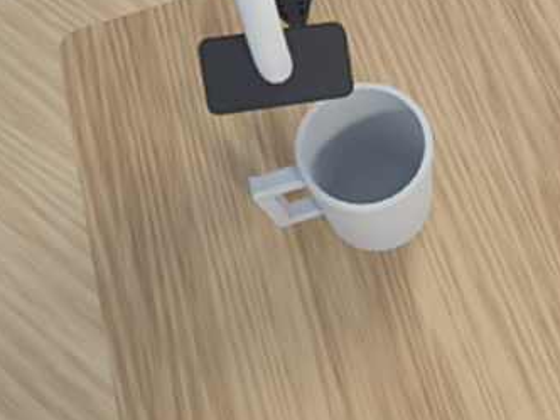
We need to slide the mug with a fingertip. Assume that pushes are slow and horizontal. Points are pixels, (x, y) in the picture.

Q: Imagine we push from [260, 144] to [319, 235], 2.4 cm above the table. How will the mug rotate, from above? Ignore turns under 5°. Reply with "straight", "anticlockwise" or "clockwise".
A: anticlockwise
